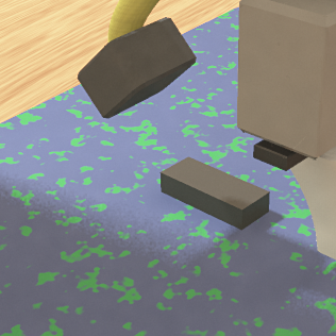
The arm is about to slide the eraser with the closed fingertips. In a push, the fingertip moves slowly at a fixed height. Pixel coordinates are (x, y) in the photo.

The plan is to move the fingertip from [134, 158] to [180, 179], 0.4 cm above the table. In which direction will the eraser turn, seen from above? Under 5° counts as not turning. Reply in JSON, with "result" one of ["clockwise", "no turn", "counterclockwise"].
{"result": "no turn"}
